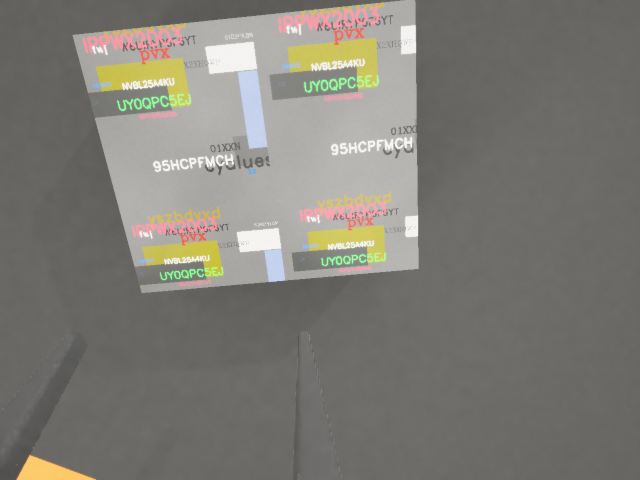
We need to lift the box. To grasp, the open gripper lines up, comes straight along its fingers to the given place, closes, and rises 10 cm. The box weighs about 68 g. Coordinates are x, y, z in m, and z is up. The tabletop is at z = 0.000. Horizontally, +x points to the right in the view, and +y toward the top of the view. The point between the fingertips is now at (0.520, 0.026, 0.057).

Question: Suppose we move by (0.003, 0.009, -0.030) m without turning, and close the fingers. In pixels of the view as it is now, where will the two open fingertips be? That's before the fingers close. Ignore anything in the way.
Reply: (133, 269) and (310, 268)

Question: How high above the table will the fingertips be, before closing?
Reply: 0.027 m

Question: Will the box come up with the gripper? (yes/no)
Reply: no

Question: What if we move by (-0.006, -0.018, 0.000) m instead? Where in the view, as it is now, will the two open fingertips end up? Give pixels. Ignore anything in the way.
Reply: (74, 390) and (278, 389)
